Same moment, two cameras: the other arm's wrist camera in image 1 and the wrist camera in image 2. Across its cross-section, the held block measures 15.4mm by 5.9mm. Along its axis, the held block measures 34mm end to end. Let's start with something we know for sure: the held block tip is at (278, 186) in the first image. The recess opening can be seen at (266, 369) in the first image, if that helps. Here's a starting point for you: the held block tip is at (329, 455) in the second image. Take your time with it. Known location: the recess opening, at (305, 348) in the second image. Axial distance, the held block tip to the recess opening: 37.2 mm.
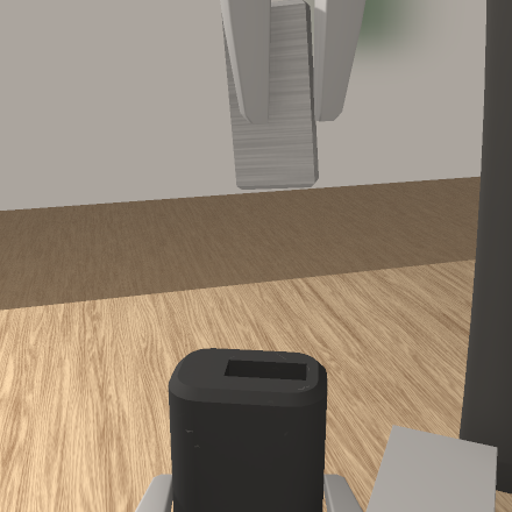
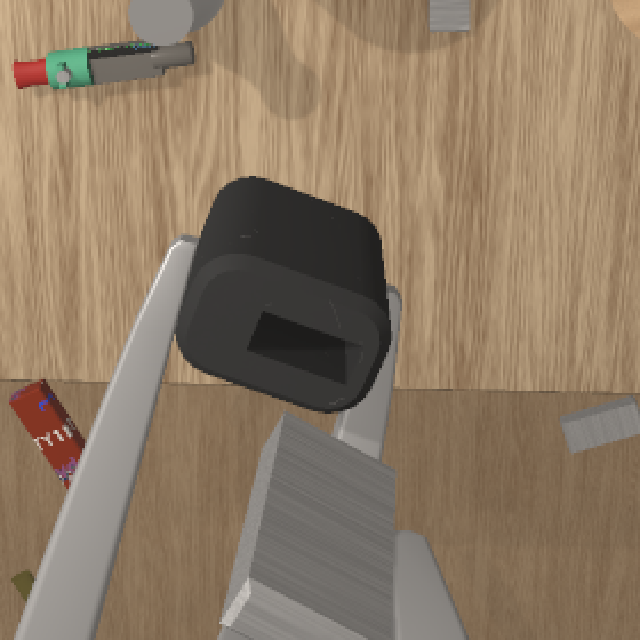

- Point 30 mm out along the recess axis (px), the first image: (267, 229)
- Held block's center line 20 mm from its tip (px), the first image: (271, 82)
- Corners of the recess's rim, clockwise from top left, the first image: (228, 359), (306, 363), (306, 380), (223, 375)
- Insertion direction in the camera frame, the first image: [0.00, 0.96, 0.28]
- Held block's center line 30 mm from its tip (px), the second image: (307, 616)
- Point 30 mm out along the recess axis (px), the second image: (300, 457)
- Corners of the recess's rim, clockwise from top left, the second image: (262, 310), (363, 346), (346, 385), (246, 350)
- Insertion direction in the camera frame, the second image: [-0.02, -0.26, 0.96]
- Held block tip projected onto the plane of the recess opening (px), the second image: (329, 319)
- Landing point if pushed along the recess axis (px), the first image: (276, 357)
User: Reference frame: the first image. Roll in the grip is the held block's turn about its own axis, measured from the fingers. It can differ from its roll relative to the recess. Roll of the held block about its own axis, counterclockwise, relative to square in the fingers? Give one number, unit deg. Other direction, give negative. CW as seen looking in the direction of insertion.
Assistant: -29
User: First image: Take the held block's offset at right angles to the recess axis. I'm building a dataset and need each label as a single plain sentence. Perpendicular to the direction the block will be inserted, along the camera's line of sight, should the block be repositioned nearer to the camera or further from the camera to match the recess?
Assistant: It should be repositioned nearer to the camera.
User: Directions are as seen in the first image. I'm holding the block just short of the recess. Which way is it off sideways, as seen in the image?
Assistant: Right.
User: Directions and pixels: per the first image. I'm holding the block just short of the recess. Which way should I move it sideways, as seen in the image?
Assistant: Left.
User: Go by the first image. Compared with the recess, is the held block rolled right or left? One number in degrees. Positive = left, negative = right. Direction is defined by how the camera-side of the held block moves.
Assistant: 7
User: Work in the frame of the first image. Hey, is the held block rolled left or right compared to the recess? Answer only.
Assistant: Left
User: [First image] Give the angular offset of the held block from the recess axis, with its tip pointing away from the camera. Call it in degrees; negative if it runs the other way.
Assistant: -1
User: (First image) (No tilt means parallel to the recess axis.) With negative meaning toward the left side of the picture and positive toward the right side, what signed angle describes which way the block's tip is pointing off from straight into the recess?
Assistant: +5°
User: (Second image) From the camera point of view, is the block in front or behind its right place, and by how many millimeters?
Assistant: In front, 4.9 mm
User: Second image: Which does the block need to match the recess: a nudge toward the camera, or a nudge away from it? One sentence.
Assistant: It needs a nudge away from the camera.
